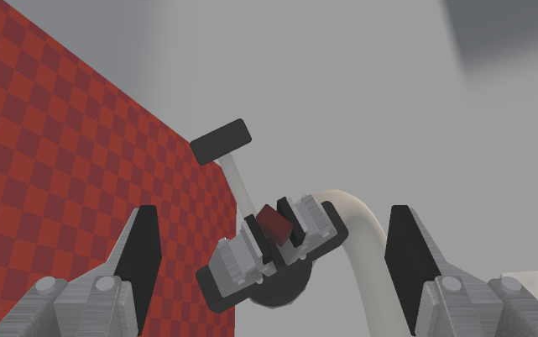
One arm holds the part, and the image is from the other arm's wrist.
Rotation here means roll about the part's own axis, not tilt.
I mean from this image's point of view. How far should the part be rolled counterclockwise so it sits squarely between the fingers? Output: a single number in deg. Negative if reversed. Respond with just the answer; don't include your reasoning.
-24.2
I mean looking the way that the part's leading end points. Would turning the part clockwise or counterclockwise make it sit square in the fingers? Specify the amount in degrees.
Counterclockwise, 24.2 degrees
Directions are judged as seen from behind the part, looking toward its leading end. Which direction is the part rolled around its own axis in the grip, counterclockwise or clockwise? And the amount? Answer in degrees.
Clockwise, 24.2 degrees
